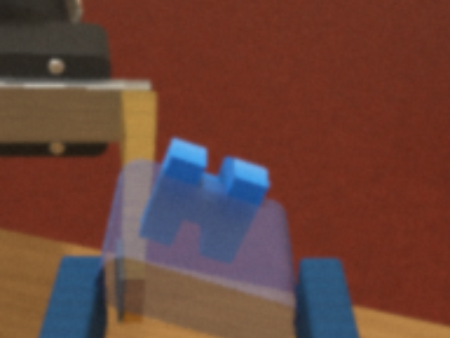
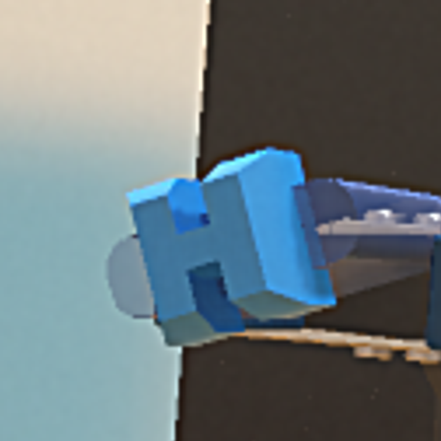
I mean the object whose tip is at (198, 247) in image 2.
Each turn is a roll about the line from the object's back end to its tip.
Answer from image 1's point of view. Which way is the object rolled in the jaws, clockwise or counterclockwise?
clockwise
